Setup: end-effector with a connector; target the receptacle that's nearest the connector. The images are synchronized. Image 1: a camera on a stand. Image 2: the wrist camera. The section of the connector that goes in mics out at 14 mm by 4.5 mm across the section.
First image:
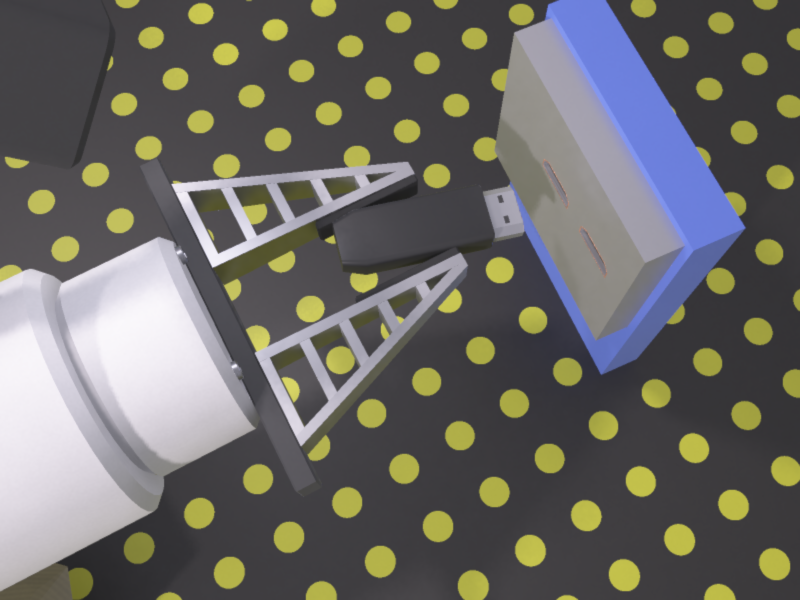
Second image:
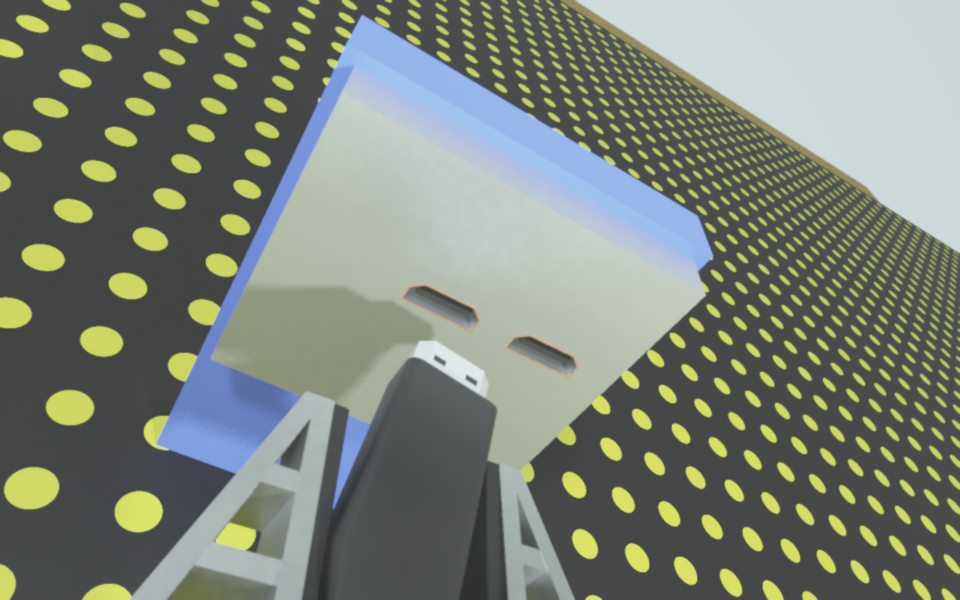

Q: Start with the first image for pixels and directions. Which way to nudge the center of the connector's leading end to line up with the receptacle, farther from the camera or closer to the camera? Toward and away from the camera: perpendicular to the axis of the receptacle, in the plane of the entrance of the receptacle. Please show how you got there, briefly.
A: The first image: tip at (517, 209), receptacle at (556, 182)
The second image: tip at (453, 363), receptacle at (443, 305)
Let g be the gap along the axis, d the offset away from the first image's camera, and s the offset downward in the first image
s ≈ 2.8 mm
In the first image it looks 12.4 mm out along the axis: 0.95 g + 0.31 d = 12.4
In the second image it looks 2.8 mm across the axis (right is positive): -0.7 d + 0.72 s = 2.8
Solving: g = 13.4 mm, d = -1.1 mm
So: farther

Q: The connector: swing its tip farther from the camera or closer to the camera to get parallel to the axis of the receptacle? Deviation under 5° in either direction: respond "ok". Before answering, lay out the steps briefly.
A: If it were straight, the connector would be seen about 74° from end-on
It's seen about 75° from end-on
Its rear end leans 75 - 74 = 1° farther from the camera, so its tip points closer to the camera
So: ok

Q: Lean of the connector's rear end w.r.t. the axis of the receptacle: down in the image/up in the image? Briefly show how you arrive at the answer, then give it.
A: Tip at (517, 209)
50 mm back along its center line: (339, 246)
If it were straight, that would be at (349, 279)
The difference has a component of 34.0 px up in the image
At about 3.75 px/mm, that's 34.0 / 3.75 = 9.1 mm
Its rear end leans asin(9.1 / 50) = 10° that way, so its tip points down in the image
So: up

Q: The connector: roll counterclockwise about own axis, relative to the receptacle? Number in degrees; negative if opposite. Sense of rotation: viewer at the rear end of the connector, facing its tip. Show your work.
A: Across its tip, its midline runs from (510, 186) to (524, 232)
Matched to the receptacle, that would run from (510, 187) to (524, 232)
So it's rolled about 2° clockwise
So: -2

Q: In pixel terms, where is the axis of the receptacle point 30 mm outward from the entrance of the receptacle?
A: (457, 222)

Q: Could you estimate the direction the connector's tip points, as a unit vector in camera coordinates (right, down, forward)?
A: [0.97, -0.21, 0.13]

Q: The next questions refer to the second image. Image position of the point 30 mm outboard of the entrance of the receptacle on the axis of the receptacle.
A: (427, 433)

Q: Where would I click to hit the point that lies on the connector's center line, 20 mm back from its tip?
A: (427, 444)

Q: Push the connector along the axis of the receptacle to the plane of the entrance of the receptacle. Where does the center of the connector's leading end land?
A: (458, 312)

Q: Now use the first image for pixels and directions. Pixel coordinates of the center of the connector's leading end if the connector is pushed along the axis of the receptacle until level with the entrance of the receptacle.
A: (561, 191)

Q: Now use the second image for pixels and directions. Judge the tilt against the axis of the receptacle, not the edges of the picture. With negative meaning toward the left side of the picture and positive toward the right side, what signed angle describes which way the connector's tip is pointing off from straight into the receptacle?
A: +8°

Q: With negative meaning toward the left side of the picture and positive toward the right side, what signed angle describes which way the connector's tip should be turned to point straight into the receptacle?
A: -8°
